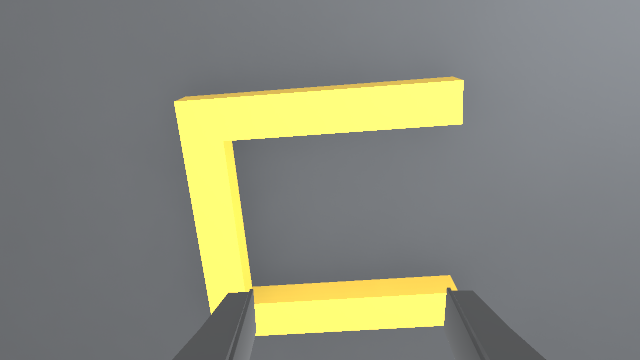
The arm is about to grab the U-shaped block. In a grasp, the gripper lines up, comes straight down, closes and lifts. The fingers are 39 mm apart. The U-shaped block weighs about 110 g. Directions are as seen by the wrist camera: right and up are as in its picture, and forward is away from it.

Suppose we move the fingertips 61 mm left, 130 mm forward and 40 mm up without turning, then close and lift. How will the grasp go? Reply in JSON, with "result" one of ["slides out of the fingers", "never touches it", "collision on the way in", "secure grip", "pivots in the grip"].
{"result": "secure grip"}
